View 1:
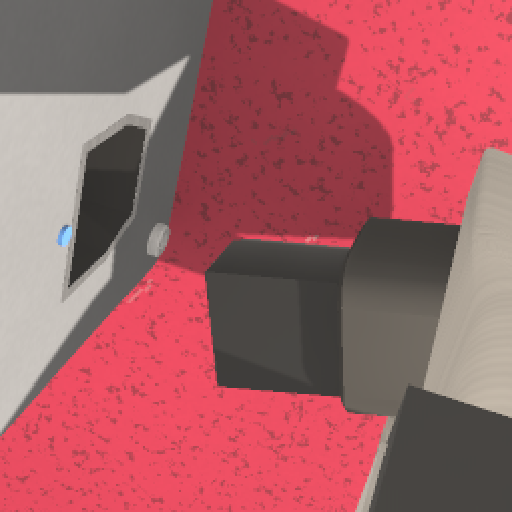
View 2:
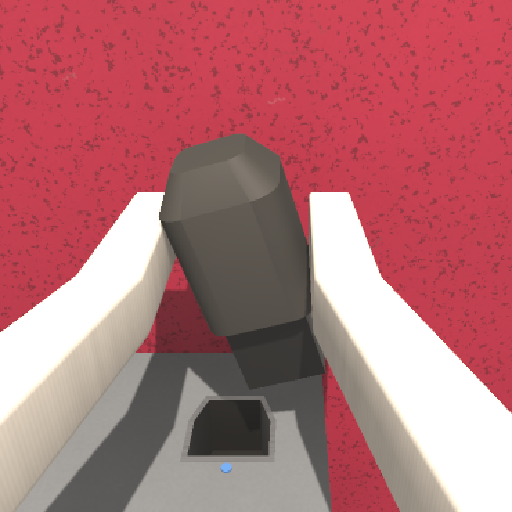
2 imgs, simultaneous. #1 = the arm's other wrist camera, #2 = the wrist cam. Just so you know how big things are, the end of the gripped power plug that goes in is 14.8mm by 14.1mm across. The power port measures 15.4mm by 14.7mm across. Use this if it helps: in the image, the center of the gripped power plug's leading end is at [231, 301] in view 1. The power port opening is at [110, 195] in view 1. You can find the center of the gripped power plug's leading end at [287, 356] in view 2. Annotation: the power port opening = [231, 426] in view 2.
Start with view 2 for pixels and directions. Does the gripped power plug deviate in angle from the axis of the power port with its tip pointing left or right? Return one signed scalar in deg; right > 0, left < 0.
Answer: 16

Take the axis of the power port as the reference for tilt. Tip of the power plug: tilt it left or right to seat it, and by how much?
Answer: Left by 16°

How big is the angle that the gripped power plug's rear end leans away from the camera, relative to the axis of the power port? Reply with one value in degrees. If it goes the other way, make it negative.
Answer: -1

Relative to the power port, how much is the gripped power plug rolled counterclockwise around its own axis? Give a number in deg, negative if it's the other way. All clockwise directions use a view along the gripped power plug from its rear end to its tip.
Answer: 0

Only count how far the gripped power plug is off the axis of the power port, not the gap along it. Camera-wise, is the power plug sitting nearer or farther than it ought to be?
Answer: farther

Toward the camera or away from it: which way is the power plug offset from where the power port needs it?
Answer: Away

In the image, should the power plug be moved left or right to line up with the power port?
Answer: Left

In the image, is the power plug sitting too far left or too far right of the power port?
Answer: Right

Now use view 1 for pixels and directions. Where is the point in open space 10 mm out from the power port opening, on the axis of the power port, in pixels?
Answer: [206, 227]

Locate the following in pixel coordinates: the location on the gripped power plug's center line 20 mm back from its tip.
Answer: [399, 316]

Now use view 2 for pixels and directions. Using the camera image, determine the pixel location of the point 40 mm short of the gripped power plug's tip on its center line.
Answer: [219, 179]

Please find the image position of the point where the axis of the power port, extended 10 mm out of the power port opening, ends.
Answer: [229, 388]

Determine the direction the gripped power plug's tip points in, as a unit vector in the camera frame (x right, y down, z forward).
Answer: [0.28, 0.84, 0.46]

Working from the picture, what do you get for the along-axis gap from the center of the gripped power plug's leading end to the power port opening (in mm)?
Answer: 13.5 mm

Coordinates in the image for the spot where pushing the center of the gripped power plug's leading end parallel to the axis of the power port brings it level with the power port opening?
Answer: [287, 408]

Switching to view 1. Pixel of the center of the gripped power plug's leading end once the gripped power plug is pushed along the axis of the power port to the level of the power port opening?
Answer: [115, 265]
